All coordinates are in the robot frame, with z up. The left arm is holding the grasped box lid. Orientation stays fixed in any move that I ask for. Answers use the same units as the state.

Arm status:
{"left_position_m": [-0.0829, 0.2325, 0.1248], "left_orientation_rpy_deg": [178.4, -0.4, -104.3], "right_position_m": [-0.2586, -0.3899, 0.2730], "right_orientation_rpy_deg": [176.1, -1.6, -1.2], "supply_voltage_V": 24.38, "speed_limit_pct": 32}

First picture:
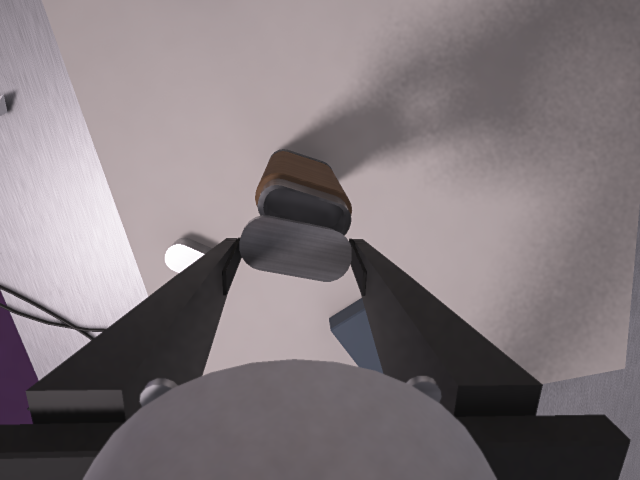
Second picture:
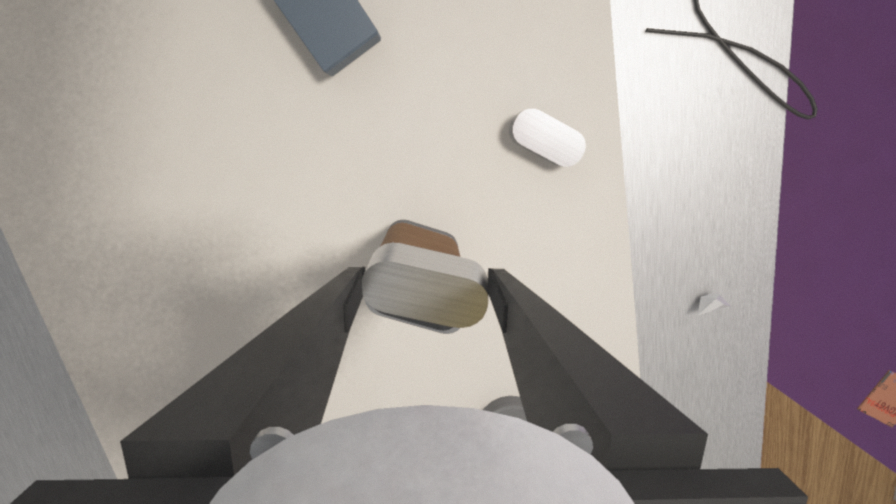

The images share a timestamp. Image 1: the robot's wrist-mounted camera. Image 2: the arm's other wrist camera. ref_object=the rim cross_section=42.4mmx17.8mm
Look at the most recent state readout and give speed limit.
32%
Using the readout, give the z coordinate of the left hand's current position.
0.1248 m
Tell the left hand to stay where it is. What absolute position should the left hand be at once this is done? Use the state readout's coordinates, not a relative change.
[-0.0829, 0.2325, 0.1248]
